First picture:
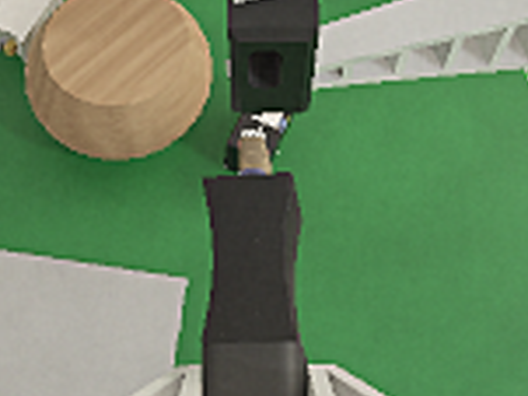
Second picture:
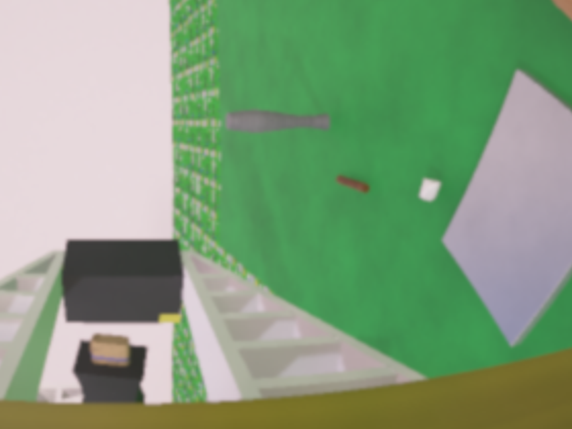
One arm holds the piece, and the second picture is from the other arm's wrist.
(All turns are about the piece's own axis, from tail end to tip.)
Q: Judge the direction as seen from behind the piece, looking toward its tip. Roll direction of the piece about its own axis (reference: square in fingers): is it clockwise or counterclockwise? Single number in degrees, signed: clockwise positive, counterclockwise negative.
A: -7.1
